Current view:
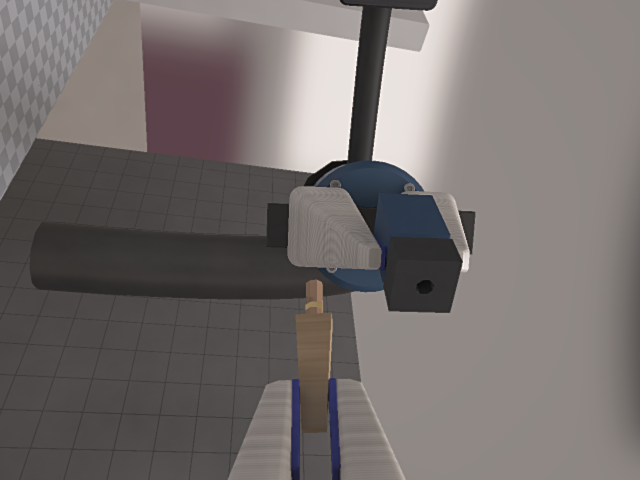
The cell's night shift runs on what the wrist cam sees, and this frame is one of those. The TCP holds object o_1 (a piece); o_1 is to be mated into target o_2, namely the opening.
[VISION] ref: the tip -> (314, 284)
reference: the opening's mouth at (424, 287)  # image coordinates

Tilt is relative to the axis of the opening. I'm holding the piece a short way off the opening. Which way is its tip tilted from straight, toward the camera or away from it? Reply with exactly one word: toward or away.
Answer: toward

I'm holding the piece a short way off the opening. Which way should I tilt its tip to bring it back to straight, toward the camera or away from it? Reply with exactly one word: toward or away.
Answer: away

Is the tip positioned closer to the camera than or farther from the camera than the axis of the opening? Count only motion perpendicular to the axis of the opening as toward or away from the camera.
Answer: Closer

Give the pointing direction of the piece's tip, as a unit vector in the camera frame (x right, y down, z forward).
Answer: [-0.01, -0.77, 0.63]

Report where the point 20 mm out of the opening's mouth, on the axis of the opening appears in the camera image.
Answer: (441, 339)

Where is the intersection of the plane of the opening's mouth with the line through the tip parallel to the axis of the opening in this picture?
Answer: (314, 280)

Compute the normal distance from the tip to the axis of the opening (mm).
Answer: 29.7 mm
